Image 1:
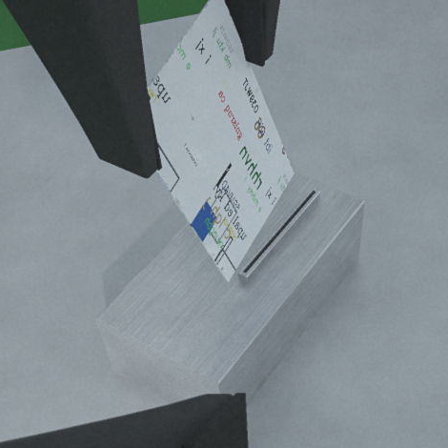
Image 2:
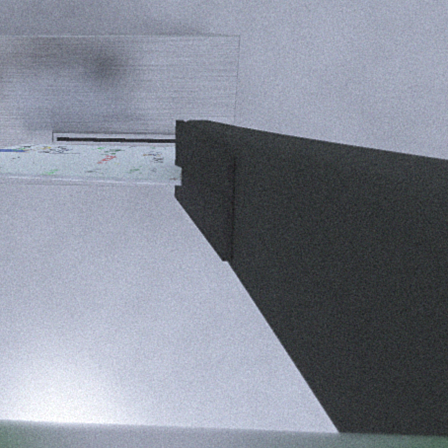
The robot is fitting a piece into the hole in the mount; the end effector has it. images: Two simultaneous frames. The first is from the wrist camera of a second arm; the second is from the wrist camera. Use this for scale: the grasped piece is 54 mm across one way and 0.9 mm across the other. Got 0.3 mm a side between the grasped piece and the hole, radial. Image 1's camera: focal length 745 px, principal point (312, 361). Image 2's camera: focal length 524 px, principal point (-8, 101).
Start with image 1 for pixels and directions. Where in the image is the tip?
(261, 226)
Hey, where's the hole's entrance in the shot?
(281, 229)
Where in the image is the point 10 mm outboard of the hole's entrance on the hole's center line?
(280, 212)
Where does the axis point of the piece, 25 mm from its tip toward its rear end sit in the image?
(240, 185)
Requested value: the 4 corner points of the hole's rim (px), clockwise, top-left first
(312, 191), (315, 192), (247, 271), (243, 270)
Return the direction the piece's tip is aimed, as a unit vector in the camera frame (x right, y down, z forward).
[0.24, 0.43, 0.87]
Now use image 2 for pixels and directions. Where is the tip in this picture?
(98, 146)
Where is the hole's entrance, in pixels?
(131, 140)
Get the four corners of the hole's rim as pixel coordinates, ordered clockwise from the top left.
(58, 137), (205, 139), (205, 143), (58, 141)
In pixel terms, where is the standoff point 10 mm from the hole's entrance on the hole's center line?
(135, 146)
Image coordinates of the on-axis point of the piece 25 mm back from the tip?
(86, 152)
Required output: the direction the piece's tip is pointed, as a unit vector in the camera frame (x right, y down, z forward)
[0.34, 0.01, 0.94]
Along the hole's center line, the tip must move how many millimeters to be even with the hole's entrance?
13.2 mm
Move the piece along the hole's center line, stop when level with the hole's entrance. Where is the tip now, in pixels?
(95, 138)
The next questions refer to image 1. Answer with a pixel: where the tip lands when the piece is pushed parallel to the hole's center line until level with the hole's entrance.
(262, 249)
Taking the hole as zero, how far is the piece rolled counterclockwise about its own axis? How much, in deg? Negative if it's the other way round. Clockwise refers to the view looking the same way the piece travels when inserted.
2
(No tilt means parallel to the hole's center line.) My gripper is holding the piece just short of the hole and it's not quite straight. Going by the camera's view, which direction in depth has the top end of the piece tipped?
Toward the camera
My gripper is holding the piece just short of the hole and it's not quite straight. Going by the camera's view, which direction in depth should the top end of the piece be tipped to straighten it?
Away from the camera
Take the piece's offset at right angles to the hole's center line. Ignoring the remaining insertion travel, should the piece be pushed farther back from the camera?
Yes.
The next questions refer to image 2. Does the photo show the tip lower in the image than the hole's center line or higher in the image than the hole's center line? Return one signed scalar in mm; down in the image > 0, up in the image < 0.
-0.5
